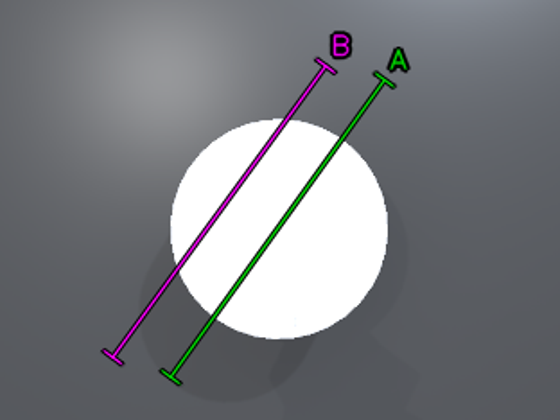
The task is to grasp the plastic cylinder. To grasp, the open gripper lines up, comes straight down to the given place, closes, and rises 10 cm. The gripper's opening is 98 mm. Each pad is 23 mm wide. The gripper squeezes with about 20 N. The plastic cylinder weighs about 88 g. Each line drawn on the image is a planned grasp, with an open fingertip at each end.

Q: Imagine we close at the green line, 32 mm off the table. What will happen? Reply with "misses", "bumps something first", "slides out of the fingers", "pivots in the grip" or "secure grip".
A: secure grip
